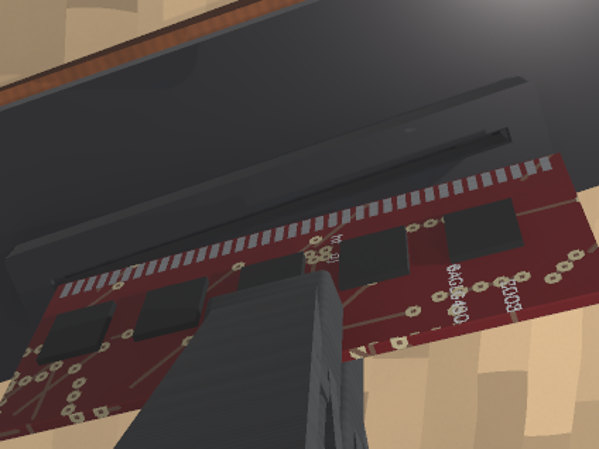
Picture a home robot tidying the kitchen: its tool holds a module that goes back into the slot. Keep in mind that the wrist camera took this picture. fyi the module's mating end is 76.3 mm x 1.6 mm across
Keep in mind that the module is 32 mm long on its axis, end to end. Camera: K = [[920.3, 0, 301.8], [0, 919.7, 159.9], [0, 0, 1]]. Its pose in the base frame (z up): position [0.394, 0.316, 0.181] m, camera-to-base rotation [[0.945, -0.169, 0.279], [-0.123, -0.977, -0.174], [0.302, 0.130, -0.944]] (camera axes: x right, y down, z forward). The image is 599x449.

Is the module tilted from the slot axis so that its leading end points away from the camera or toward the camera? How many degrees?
toward, 14°
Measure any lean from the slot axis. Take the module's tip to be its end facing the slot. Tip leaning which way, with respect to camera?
Toward the camera.
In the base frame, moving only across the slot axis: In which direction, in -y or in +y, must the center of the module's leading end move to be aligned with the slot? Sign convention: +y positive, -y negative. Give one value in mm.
-1.8
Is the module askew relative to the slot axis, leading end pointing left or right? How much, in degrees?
right, 5°
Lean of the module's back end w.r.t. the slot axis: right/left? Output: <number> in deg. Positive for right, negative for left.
-5
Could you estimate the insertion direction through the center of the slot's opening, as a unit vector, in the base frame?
[0.29, 0.06, -0.96]
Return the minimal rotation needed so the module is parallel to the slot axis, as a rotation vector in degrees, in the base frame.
[-13, 6, -4]
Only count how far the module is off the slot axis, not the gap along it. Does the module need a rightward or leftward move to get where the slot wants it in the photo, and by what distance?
Leftward, 2.7 mm
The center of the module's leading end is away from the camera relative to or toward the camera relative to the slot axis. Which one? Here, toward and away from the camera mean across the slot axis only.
toward
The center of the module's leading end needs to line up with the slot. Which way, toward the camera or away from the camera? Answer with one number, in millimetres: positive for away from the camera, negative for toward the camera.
2.1
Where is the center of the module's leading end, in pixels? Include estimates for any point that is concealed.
[296, 226]
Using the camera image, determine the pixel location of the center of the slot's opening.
[278, 211]
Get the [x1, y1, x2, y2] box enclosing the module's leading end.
[68, 155, 549, 290]
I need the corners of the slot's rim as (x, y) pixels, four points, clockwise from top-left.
[60, 278], [498, 132], [501, 143], [65, 289]
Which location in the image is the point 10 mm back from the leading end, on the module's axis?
[291, 265]
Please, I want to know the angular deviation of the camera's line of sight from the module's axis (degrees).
32°
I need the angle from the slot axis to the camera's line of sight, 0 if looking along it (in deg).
17°
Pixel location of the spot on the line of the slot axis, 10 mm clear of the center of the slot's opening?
[278, 231]
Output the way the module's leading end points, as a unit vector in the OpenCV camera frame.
[0.06, -0.47, 0.88]
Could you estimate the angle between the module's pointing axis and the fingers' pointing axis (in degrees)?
0°
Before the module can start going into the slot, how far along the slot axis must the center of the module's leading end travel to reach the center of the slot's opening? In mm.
14.4 mm
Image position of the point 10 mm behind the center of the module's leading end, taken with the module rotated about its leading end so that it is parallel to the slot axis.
[297, 249]
